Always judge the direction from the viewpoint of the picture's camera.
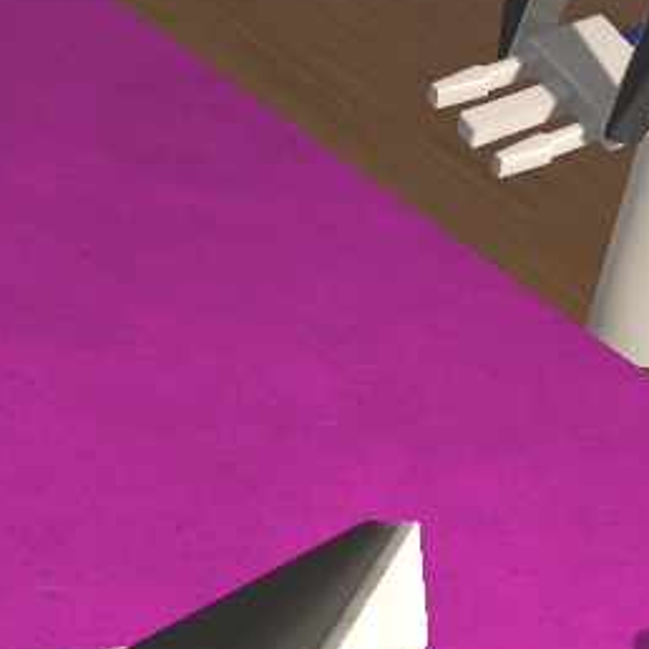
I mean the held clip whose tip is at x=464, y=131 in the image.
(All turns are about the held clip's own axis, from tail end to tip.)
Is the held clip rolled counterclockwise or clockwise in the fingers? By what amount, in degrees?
clockwise, 15 degrees
